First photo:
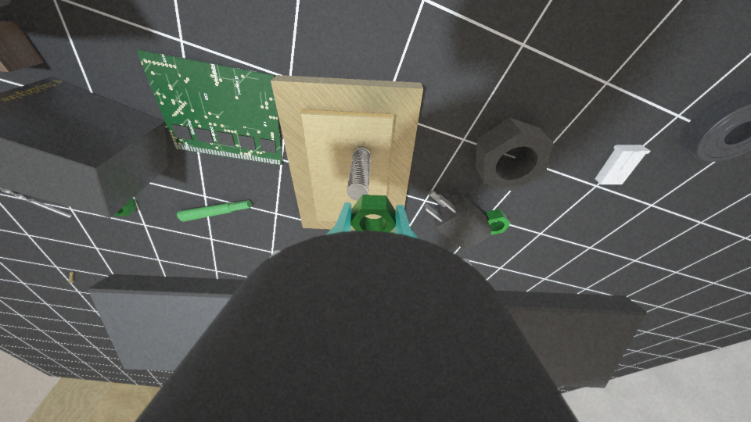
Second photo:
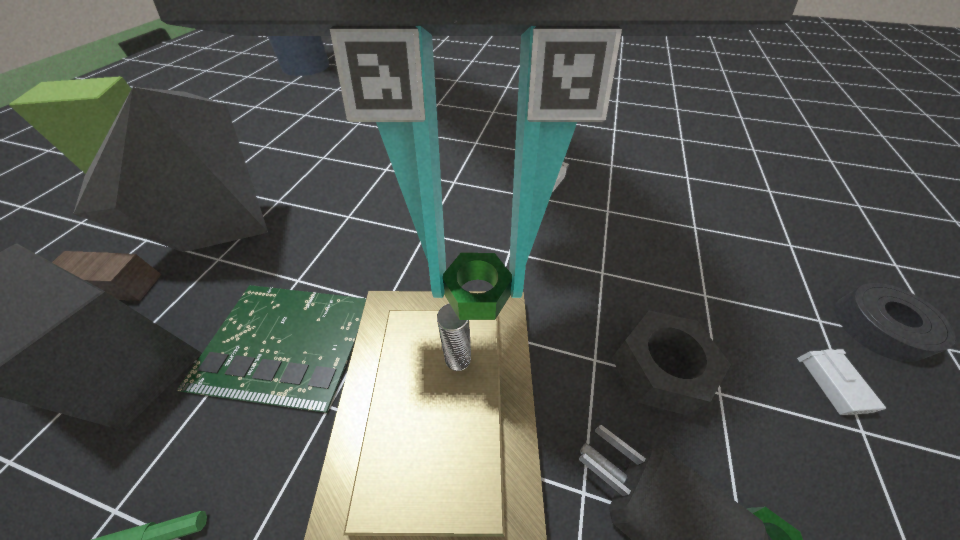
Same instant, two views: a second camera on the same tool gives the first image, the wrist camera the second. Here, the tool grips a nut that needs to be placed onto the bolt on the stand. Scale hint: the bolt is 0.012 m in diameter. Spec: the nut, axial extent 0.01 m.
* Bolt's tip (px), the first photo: [357, 192]
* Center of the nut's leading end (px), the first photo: [373, 209]
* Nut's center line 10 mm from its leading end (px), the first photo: [373, 223]
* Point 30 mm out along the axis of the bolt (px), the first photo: [352, 234]
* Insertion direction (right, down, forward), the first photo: [0.02, -0.68, 0.73]
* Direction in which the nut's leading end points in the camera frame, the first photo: [0.02, -0.67, 0.74]
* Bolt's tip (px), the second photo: [452, 315]
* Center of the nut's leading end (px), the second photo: [477, 295]
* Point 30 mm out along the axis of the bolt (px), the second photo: [445, 263]
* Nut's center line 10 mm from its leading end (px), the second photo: [477, 276]
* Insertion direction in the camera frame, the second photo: [0.00, 0.62, 0.79]
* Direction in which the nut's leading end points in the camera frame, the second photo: [0.00, 0.63, 0.78]
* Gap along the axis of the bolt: 13.0 mm
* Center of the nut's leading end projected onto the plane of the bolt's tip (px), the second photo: [477, 315]
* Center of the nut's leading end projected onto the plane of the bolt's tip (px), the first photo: [374, 193]
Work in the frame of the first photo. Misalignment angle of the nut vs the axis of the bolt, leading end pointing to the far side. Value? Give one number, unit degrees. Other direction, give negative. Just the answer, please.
1
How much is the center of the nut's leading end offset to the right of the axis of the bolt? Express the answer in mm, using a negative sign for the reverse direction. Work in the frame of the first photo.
9.0
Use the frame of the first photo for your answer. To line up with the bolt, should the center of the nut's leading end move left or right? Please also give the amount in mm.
Left, 9.0 mm
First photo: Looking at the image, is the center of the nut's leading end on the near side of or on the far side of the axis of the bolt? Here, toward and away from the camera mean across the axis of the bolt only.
Near side
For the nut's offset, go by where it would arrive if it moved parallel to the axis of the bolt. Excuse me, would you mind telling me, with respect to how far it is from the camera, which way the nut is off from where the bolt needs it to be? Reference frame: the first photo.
Too near the camera
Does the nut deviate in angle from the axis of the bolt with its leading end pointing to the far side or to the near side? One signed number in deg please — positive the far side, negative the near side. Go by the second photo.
-1
